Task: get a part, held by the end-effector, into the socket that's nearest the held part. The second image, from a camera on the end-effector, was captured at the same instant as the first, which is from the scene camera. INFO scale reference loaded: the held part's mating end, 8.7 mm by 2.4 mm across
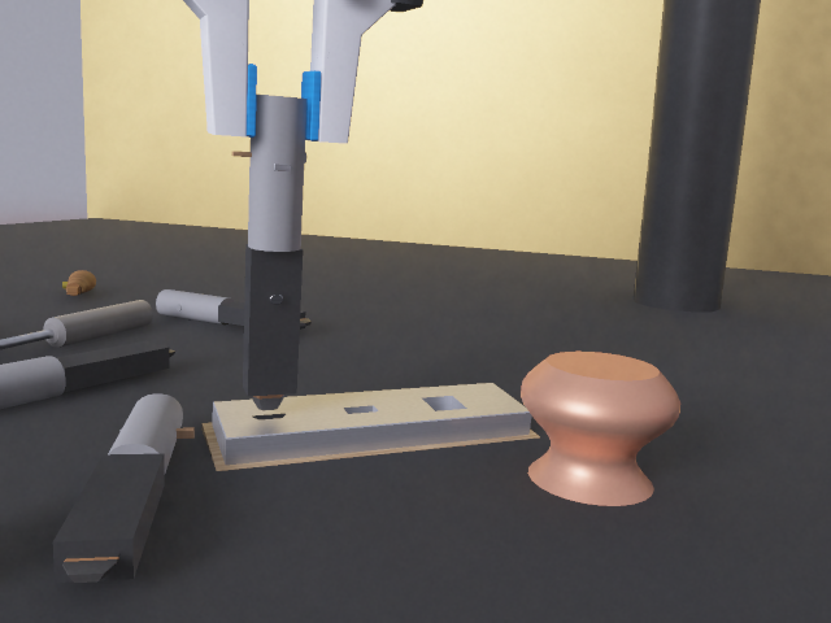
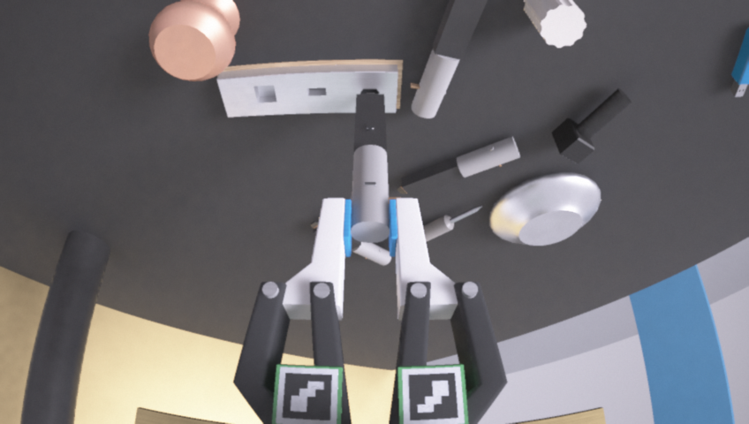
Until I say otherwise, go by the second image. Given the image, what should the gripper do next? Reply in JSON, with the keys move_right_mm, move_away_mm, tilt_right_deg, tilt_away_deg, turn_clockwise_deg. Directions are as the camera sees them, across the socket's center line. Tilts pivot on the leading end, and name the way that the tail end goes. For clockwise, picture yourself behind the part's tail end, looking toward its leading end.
{"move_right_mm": -0.2, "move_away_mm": -0.2, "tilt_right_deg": 0, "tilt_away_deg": 0, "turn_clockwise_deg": 0}

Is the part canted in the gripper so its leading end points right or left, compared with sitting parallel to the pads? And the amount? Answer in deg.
0°
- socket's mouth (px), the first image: (269, 416)
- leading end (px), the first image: (268, 409)
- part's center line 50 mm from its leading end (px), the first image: (275, 225)
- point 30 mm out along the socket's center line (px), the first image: (273, 310)
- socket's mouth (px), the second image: (369, 91)
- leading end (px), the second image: (370, 93)
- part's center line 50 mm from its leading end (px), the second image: (370, 166)
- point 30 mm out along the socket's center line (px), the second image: (369, 129)
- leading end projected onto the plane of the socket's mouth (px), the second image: (370, 91)
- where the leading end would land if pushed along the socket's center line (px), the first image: (268, 416)
